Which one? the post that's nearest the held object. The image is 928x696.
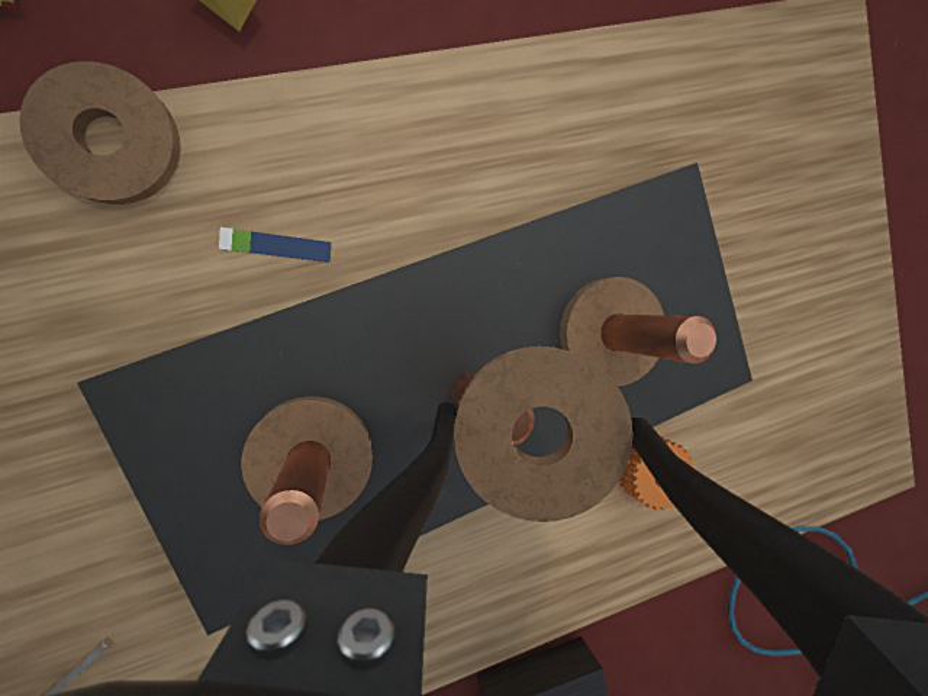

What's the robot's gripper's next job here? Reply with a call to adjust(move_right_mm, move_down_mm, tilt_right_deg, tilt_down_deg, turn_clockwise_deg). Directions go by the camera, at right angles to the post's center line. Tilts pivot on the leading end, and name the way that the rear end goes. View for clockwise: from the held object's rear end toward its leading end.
adjust(-4.3, 0.0, 15, 1, 0)
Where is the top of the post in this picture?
(512, 423)
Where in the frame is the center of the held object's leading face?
(538, 429)
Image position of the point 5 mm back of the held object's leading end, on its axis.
(541, 435)
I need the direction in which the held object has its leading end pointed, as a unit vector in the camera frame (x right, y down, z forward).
[0.05, -0.07, 1.00]
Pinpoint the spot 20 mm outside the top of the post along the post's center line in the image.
(544, 447)
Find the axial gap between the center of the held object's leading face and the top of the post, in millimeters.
6.6 mm
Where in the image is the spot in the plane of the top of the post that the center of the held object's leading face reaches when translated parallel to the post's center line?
(528, 422)
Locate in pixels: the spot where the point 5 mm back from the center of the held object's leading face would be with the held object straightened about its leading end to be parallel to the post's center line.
(546, 435)
